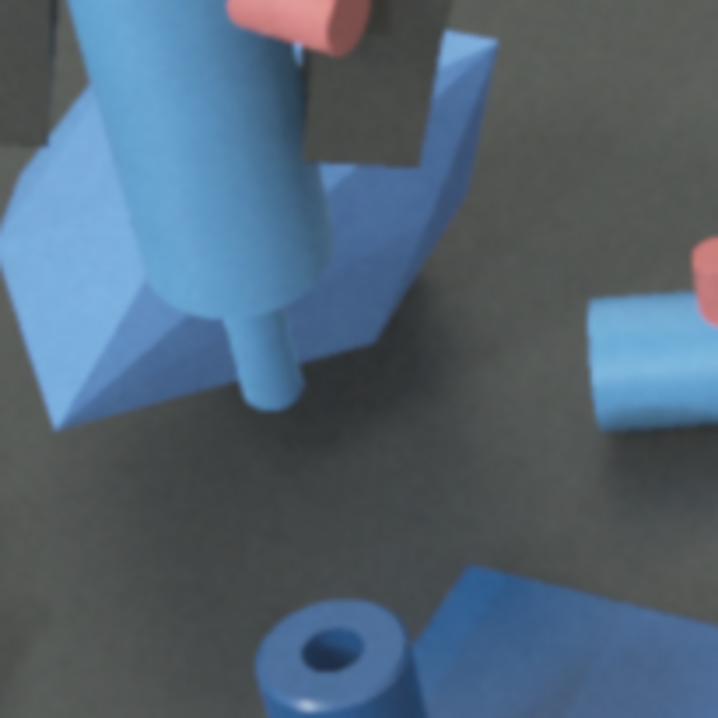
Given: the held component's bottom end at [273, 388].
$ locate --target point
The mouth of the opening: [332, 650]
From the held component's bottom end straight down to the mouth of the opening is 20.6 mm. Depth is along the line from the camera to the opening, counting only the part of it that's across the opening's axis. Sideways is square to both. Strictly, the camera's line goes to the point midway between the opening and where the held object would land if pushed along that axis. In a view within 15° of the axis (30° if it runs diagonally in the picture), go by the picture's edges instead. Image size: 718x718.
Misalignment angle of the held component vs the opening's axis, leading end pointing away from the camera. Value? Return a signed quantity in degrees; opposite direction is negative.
9.3

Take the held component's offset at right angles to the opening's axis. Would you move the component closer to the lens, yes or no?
Yes

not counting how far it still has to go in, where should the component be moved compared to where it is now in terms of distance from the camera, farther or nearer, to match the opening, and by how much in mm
nearer, 3 mm
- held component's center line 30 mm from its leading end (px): [187, 41]
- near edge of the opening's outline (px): [337, 671]
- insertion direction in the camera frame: [0.00, 0.74, 0.67]
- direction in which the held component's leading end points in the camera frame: [-0.06, 0.63, 0.77]
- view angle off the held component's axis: 40.6°
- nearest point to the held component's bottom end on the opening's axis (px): [275, 417]
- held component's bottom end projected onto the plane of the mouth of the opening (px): [330, 620]
